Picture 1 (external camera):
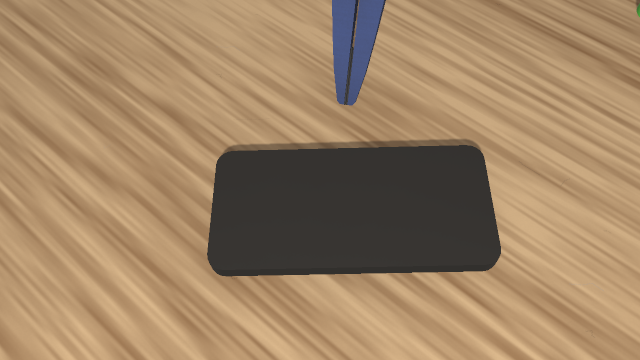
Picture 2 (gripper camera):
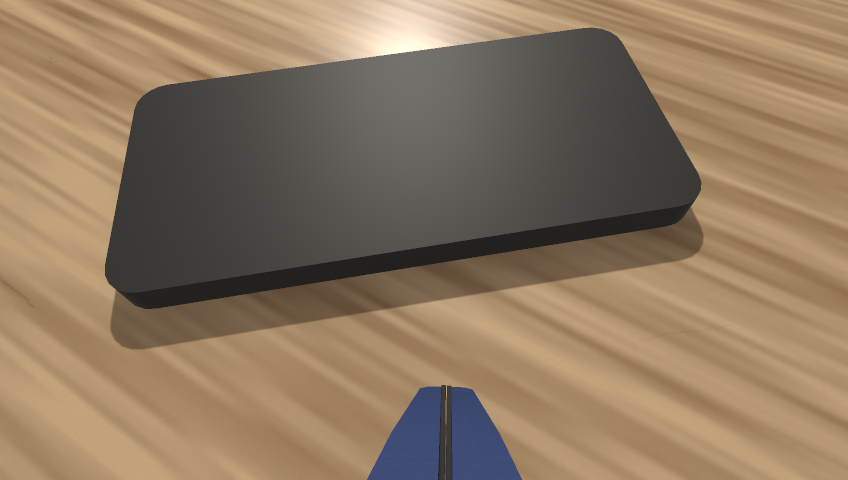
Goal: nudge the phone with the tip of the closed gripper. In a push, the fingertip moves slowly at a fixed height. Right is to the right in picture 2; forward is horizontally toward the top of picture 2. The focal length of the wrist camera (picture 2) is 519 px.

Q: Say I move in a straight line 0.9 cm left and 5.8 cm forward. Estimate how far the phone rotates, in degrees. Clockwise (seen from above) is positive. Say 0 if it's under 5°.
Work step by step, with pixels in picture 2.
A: The push goes from (446, 395) to (406, 176).
In picture 2, it goes mostly up.
The center of mass is at (398, 150).
The push's line passes through the center of mass.
Pushing up, through the center of mass, slides it with almost no turn.
Answer: 0
